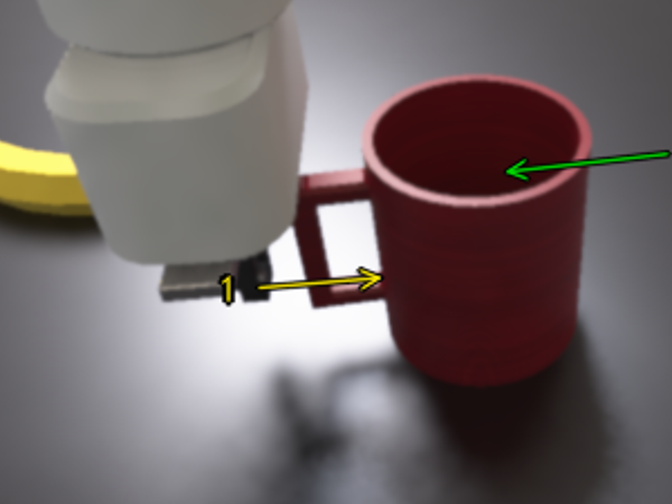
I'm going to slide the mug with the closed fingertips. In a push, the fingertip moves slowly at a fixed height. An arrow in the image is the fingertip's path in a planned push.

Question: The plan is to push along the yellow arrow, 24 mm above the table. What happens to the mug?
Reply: It slides along with almost no turn.

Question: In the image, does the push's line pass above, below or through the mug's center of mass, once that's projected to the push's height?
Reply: Through it

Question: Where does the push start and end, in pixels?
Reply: From (259, 287) to (379, 278)
